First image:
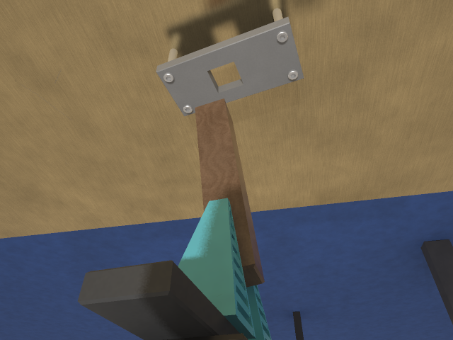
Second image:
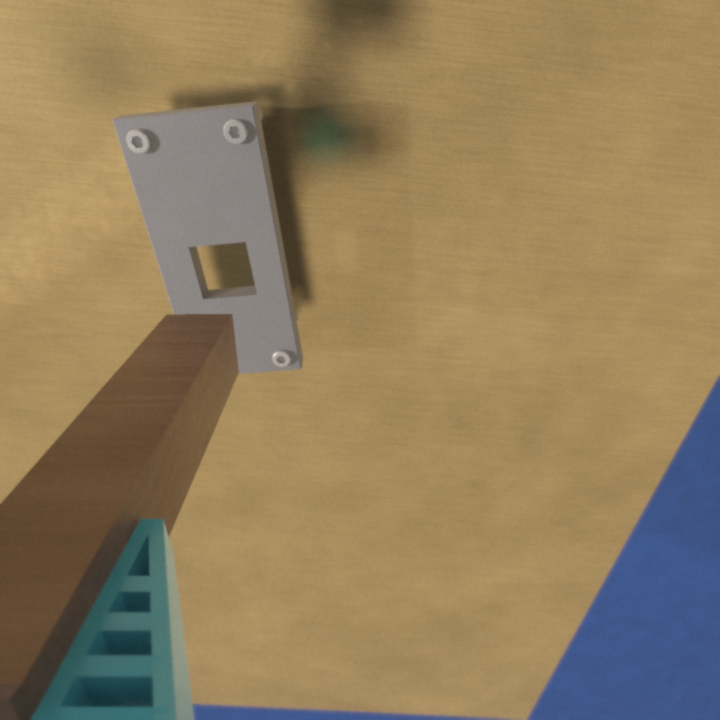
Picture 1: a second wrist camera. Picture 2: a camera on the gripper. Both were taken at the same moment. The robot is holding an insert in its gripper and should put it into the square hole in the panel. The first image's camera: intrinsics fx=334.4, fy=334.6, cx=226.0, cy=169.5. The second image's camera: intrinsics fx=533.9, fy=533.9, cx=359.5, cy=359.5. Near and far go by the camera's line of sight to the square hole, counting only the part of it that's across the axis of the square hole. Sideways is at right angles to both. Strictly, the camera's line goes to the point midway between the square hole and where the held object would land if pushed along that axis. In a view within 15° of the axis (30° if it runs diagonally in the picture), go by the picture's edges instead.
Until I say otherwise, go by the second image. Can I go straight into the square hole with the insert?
No. Tilt the insert's tail end 3° to the right and 6° away from the viewer, pivoting on its tip. Twist it 5° anticlockwise, as seen from its tail end. Move the insert 4 mm to the left and 5 mm toward the viewer. Then push it straight in.
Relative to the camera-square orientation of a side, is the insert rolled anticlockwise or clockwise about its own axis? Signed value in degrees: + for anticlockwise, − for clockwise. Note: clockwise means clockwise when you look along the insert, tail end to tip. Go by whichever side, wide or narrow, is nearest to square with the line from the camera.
35
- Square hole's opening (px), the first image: [225, 78]
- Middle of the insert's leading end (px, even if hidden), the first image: [214, 113]
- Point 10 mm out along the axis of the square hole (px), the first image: [225, 88]
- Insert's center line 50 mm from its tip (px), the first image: [224, 185]
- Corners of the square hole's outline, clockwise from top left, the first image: [207, 71], [233, 61], [243, 84], [218, 93]
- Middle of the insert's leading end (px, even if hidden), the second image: [204, 342]
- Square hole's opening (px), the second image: [223, 271]
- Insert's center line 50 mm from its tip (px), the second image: [128, 465]
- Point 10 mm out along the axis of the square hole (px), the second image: [215, 286]
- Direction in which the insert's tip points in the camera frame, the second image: [-0.01, -0.44, 0.90]
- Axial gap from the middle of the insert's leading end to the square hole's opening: 29 mm
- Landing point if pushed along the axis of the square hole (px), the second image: [228, 292]
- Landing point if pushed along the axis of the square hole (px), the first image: [215, 81]
